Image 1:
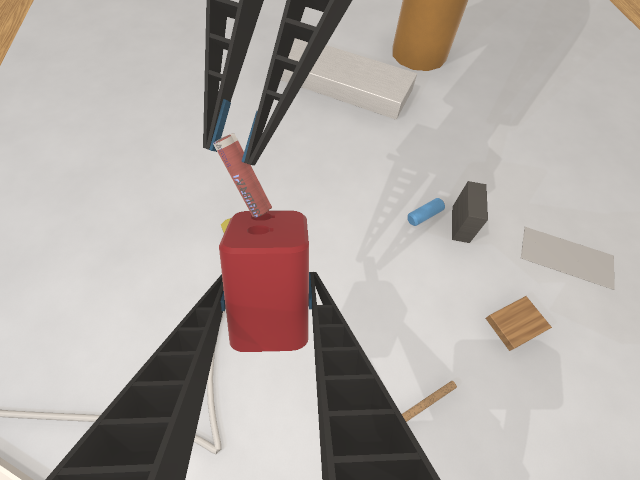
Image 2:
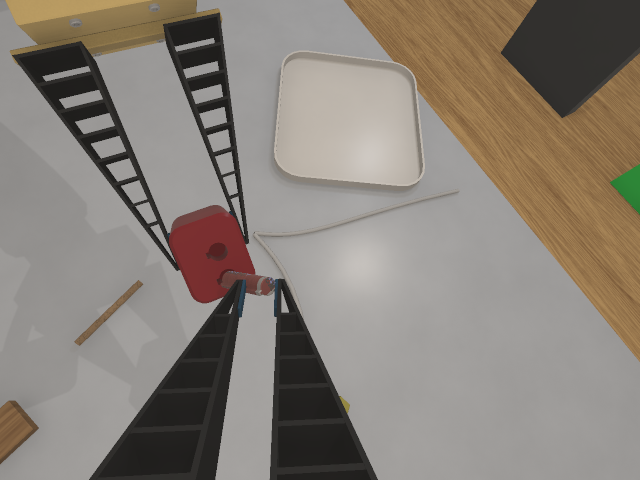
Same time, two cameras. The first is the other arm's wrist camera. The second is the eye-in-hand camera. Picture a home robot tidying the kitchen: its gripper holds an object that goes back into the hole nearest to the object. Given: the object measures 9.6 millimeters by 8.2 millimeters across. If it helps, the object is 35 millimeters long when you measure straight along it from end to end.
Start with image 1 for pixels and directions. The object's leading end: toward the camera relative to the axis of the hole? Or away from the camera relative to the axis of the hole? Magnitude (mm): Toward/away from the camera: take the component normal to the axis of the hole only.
0.2 mm away
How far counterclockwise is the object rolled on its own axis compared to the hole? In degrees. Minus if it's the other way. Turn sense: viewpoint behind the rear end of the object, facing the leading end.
9.8
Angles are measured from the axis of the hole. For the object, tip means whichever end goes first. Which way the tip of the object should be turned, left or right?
It should be turned to the left.
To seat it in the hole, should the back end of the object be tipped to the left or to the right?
right
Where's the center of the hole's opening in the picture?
(261, 216)
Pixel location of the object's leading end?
(261, 213)
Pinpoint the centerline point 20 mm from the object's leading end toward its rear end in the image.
(239, 172)
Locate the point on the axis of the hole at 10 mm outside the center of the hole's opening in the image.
(260, 195)
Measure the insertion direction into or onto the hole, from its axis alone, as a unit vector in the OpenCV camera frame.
[-0.01, 0.91, 0.42]
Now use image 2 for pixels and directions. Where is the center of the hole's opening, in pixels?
(228, 277)
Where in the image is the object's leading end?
(229, 278)
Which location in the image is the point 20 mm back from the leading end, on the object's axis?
(250, 282)
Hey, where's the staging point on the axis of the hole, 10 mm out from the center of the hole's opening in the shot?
(231, 283)
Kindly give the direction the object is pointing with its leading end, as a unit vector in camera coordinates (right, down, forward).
[-0.67, -0.01, 0.74]
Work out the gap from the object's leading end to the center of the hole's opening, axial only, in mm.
1.6
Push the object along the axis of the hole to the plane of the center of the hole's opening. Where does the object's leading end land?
(228, 278)
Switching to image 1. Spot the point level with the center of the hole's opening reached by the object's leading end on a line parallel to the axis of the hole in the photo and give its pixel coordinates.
(261, 216)
